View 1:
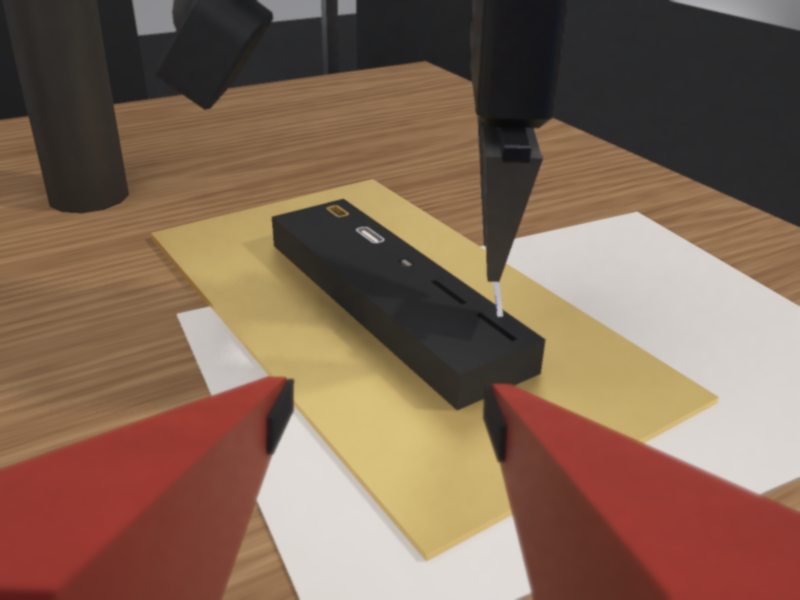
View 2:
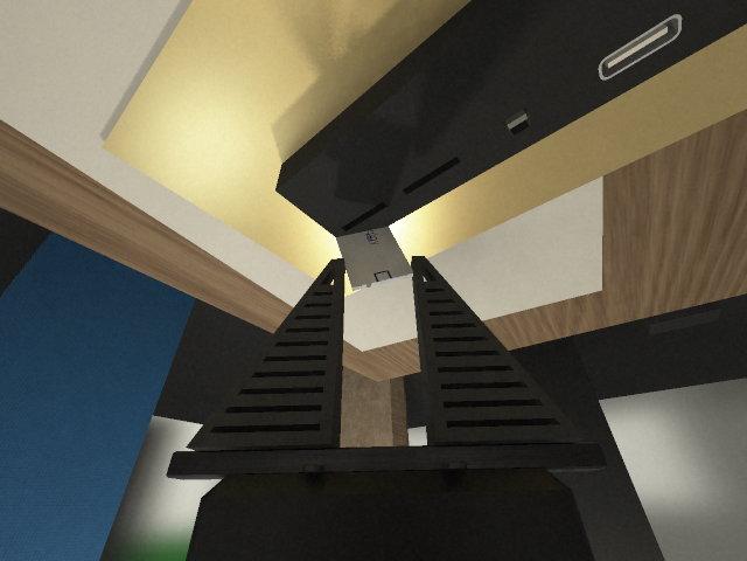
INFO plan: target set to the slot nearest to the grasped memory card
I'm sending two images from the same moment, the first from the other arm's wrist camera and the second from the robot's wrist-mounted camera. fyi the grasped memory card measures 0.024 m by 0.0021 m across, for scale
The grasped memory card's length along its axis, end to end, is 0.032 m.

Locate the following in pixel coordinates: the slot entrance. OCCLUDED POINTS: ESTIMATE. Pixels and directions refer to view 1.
(496, 326)

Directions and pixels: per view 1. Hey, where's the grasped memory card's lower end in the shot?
(498, 308)

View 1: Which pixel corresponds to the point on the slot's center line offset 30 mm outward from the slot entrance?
(501, 267)

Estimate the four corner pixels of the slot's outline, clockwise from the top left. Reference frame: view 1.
(475, 314), (481, 312), (517, 339), (512, 341)

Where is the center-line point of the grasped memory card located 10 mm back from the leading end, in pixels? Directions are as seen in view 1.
(496, 286)

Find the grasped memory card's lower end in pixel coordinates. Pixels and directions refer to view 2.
(362, 233)

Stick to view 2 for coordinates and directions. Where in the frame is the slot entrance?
(363, 217)

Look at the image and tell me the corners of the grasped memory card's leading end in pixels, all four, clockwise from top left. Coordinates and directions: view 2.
(335, 237), (388, 226), (388, 229), (336, 241)

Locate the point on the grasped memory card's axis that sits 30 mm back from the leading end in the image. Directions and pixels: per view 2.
(382, 278)

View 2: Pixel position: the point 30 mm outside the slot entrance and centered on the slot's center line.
(363, 269)

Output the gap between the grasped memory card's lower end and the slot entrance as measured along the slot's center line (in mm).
10 mm

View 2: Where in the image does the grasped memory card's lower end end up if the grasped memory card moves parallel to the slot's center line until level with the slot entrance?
(362, 217)

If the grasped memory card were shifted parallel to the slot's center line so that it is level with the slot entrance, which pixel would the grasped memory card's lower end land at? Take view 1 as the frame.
(496, 327)

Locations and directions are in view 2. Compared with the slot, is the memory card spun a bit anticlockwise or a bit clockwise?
clockwise

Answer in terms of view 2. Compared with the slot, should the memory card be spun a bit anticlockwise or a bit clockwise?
anticlockwise

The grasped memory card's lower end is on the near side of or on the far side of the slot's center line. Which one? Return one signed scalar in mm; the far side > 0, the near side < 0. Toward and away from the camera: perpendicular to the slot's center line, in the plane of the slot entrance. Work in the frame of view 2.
0

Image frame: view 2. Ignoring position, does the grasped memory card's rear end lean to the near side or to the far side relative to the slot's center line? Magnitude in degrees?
near side, 10.8 deg

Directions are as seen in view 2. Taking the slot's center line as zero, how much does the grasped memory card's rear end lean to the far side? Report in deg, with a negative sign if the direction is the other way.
-10.8

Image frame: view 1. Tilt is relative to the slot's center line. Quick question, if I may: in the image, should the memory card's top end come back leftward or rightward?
It should come back 11.2° rightward.
